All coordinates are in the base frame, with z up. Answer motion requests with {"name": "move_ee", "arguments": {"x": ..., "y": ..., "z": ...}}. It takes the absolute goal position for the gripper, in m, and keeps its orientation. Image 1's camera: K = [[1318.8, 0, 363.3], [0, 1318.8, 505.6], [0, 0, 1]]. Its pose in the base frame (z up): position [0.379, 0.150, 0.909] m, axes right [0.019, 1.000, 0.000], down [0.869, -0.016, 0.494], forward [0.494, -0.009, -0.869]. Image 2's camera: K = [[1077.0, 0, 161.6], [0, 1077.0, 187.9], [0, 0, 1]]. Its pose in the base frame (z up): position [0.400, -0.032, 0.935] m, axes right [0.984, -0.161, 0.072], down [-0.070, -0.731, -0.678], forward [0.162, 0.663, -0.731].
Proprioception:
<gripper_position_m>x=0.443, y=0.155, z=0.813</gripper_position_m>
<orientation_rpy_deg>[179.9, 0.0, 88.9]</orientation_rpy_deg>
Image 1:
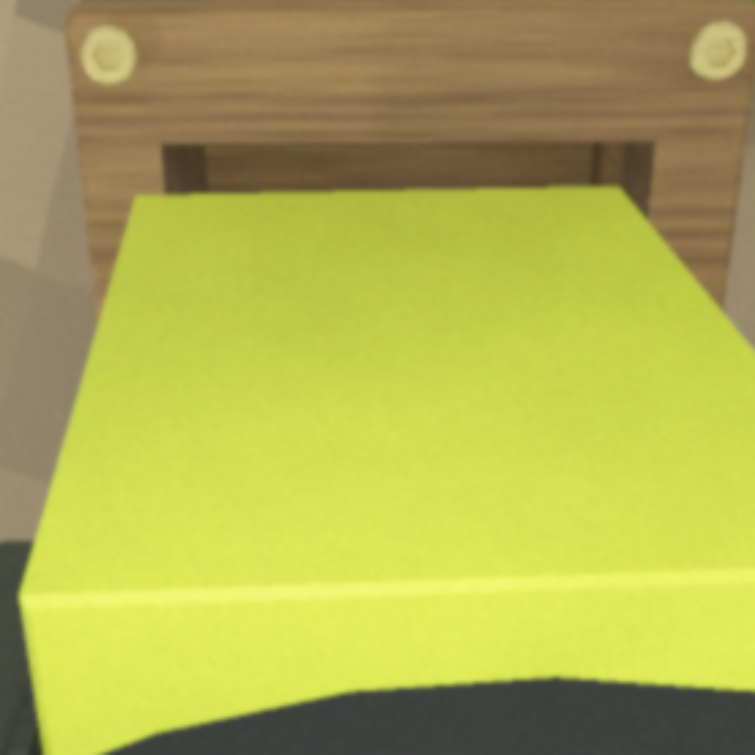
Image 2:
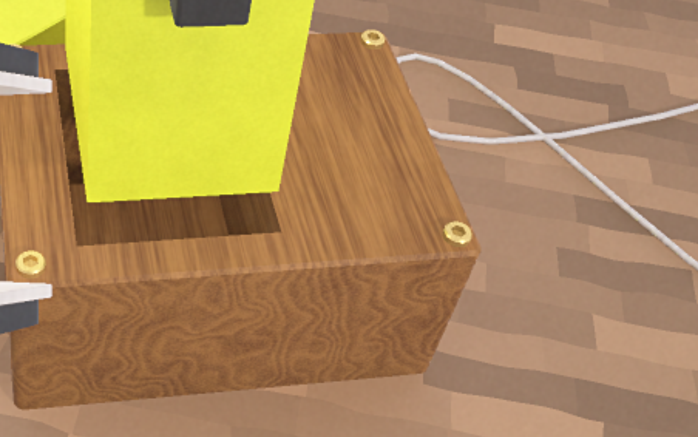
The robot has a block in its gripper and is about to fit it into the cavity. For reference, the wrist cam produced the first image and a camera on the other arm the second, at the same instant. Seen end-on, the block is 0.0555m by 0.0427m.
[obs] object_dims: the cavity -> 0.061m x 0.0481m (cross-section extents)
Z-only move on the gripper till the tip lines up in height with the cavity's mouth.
{"name": "move_ee", "arguments": {"x": 0.443, "y": 0.155, "z": 0.800}}
